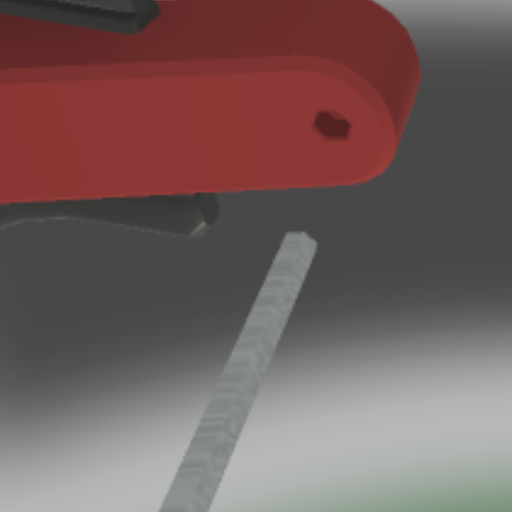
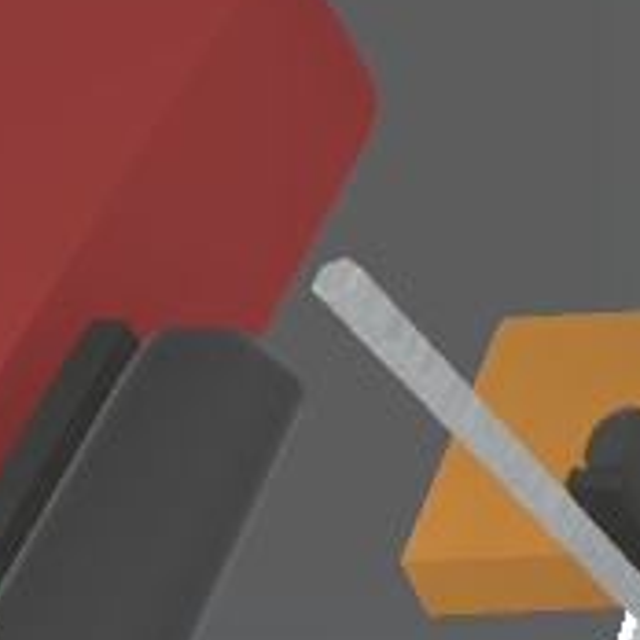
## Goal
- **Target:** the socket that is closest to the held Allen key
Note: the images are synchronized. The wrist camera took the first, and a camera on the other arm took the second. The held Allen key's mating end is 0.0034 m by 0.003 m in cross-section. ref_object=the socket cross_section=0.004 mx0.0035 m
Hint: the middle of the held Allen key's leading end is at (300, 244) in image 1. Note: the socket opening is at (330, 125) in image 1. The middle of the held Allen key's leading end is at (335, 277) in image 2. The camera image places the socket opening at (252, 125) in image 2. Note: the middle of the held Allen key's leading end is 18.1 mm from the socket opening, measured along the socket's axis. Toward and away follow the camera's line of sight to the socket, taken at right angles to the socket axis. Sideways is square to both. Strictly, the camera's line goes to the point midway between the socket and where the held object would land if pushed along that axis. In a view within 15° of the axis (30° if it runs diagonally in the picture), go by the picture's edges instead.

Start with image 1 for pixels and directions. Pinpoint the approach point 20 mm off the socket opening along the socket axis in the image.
(281, 237)
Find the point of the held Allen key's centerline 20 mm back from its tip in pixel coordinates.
(245, 370)
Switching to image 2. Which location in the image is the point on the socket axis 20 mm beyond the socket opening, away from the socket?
(374, 303)
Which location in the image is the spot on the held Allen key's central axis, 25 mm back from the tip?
(484, 435)
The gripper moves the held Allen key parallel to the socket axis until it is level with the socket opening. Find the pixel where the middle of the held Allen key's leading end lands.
(219, 113)
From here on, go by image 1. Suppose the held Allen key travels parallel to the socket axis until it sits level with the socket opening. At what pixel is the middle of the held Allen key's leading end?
(343, 143)
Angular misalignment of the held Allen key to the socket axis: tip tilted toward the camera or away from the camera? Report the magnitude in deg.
5° away
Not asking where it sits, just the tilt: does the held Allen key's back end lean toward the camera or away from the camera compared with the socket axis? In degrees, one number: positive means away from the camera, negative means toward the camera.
-5
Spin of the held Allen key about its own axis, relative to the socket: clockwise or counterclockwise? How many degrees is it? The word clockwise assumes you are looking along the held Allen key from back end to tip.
0°
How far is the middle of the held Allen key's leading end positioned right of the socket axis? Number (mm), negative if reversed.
1.8
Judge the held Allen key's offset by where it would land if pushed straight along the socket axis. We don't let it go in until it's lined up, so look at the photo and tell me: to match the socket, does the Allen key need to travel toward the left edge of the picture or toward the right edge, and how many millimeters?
Toward the left edge, 1.8 mm
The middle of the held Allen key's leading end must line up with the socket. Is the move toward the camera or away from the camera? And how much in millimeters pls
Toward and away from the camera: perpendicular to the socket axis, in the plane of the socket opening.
1.6 mm toward
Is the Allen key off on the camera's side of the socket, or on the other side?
the other side
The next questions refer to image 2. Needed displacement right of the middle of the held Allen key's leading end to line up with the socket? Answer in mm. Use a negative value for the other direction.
1.1
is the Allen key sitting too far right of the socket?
no
